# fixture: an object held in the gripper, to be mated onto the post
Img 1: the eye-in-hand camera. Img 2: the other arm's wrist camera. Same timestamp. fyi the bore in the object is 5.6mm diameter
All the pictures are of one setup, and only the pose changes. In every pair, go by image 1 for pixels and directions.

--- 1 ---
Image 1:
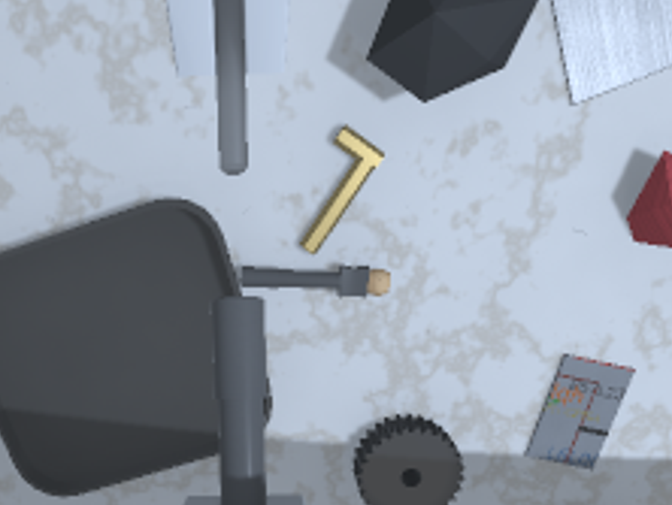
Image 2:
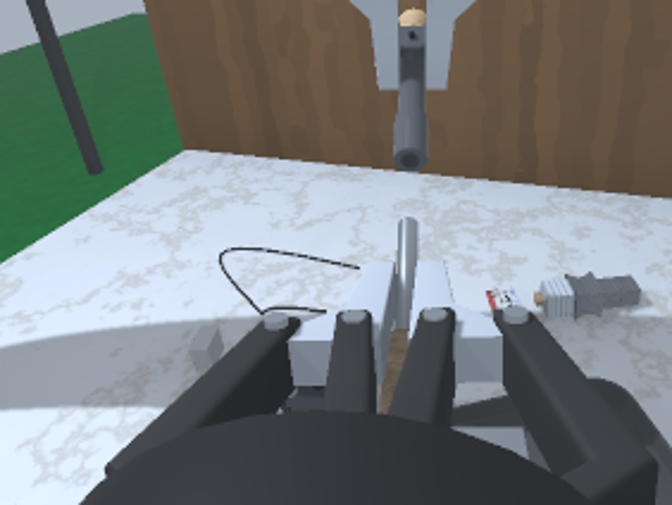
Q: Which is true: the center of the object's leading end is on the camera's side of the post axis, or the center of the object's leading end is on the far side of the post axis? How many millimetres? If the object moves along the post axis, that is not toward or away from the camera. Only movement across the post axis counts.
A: 0.0 mm
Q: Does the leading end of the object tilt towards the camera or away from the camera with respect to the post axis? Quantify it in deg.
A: 0.0°
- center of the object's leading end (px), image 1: [237, 299]
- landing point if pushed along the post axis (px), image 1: [233, 172]

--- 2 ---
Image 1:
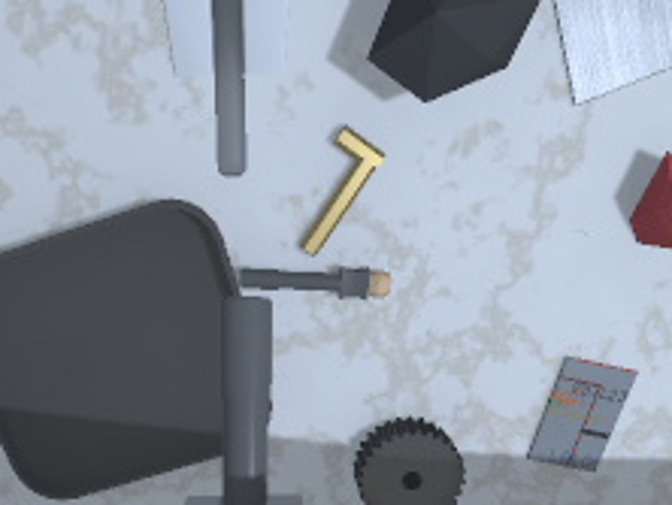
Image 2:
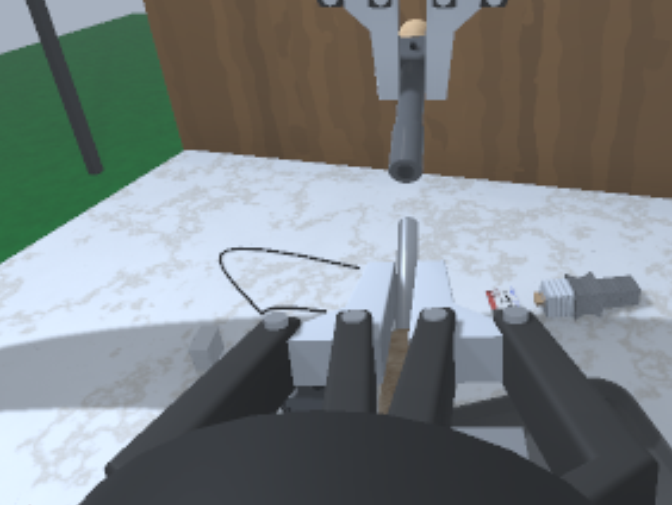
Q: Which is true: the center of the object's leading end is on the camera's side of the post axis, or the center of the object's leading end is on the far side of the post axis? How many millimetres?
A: 3.1 mm to the far side
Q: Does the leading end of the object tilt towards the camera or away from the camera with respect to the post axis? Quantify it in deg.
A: 0.1° towards
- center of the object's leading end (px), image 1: [245, 299]
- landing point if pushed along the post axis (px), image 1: [241, 179]
